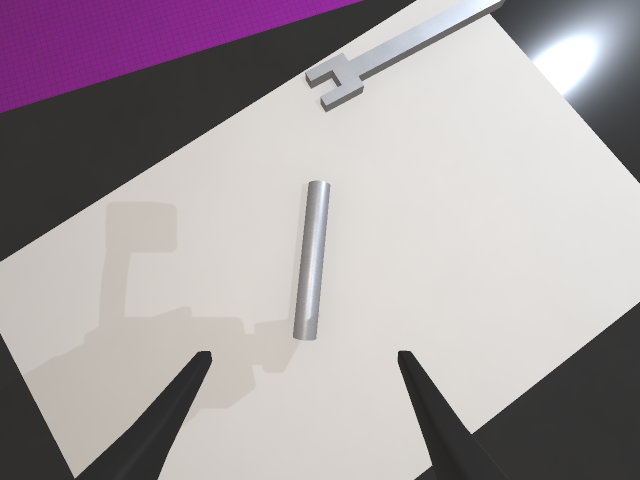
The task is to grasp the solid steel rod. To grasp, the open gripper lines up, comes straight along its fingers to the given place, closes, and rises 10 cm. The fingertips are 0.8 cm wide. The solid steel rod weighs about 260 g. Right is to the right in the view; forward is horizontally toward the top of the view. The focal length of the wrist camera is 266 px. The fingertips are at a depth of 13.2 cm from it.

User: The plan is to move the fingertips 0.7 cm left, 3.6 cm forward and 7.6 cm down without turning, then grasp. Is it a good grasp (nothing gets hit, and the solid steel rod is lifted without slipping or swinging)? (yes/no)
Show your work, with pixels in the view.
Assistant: Open fingertips: (243, 279) and (359, 279)
Their height above the table: 1.1 cm
Way in: clear.
The fingers overlap it by 1.0 cm from their tips.
Width at the pads: 1.8 cm
Once gripped, the pads press on it about 20° from head-on.
Weight: about 260 g
Center of mass: (312, 258)
The pads can hold that.
Answer: yes

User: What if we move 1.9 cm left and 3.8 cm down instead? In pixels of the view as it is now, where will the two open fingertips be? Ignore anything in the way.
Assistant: (205, 338) and (350, 337)

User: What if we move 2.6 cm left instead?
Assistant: (159, 356) and (345, 356)
